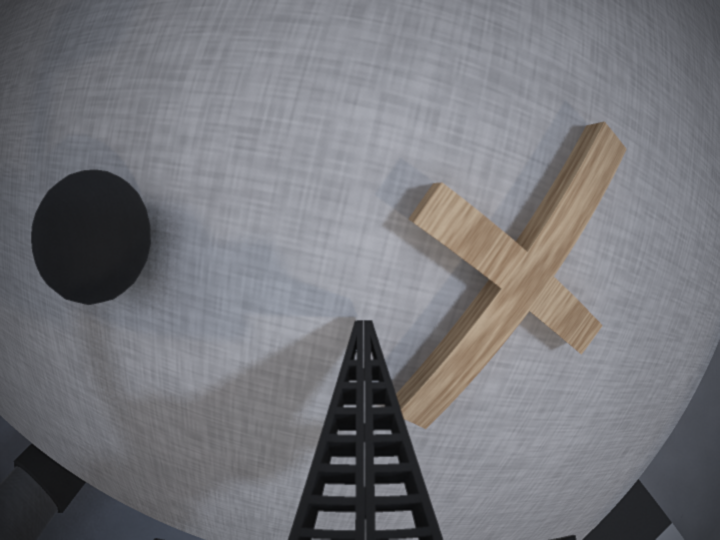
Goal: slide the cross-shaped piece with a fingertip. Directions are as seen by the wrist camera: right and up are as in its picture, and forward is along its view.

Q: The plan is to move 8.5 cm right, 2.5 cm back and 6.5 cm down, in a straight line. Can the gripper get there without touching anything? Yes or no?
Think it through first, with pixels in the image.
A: Path of the gripper's tip: (363, 325) to (560, 471)
Height above the table: 0.7 cm to 4.8 cm
Nothing is in the way.
Answer: Yes
